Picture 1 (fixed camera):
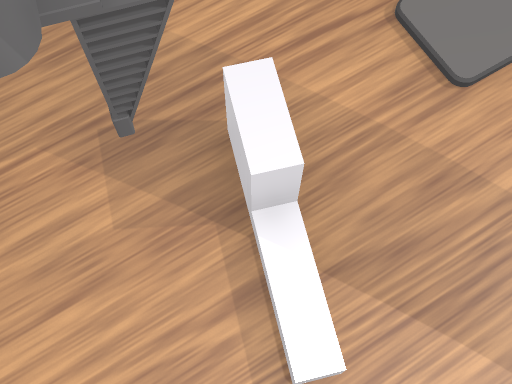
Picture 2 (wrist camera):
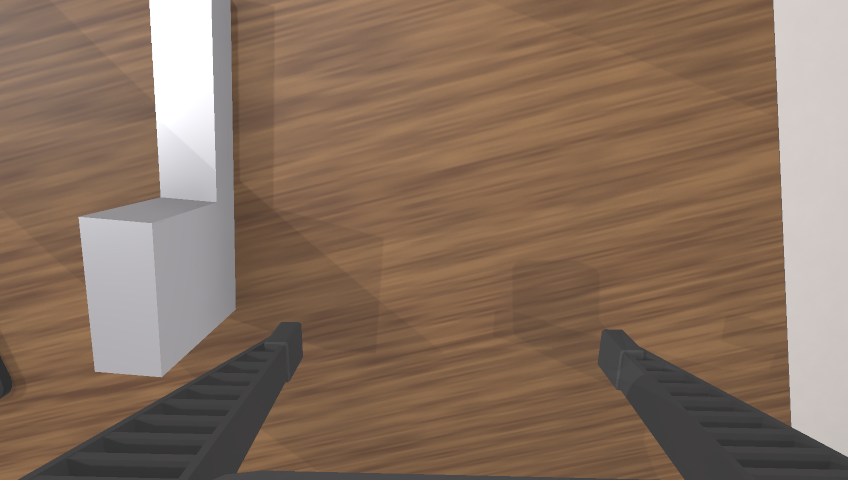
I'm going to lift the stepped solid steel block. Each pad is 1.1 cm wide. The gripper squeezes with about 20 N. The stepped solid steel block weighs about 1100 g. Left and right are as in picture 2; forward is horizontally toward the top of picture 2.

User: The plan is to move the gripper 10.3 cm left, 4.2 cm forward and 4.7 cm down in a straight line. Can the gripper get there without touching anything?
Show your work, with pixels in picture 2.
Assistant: Path of the gripper's tip: (450, 343) to (210, 204)
Height above the table: 7.2 cm to 2.5 cm
After 5.2 cm, a finger hits the stepped solid steel block at (153, 267).
Answer: No
